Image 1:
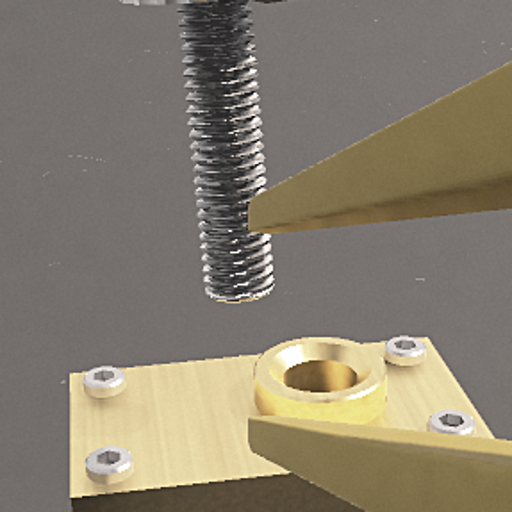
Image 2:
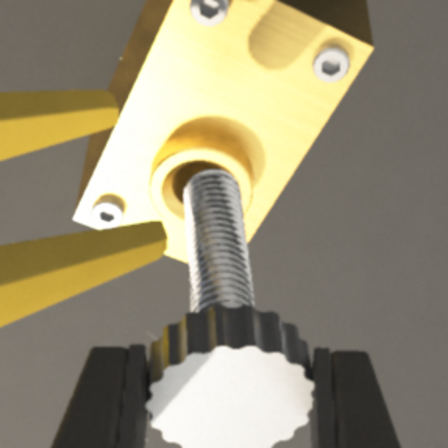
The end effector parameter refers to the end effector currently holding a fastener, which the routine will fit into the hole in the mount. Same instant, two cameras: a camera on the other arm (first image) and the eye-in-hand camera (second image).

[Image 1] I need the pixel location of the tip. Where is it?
[239, 290]

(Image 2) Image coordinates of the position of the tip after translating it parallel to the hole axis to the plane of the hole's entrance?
[215, 139]

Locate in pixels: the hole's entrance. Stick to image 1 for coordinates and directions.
[320, 366]

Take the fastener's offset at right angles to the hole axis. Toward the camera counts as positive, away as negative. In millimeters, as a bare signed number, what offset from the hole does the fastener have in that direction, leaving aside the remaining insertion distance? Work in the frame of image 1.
4.6

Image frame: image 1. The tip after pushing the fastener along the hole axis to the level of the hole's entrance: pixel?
[243, 383]

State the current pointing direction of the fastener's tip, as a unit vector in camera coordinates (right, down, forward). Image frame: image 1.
[0.09, 0.92, 0.38]

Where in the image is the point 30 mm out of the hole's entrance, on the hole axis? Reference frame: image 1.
[319, 176]

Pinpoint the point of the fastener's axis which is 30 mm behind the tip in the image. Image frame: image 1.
[220, 76]

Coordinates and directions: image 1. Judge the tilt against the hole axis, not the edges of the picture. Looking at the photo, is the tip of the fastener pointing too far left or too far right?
It's pointing too far right.

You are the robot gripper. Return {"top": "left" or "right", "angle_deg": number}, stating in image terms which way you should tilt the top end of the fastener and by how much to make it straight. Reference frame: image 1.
{"top": "right", "angle_deg": 2.8}

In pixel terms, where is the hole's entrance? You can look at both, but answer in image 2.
[200, 192]

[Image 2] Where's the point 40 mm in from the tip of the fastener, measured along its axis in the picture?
[227, 360]

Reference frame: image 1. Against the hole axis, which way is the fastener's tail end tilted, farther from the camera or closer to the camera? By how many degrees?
farther, 4.0 degrees

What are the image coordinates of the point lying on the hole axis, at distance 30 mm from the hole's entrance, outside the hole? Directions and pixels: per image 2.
[194, 300]

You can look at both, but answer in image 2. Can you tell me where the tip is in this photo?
[212, 191]
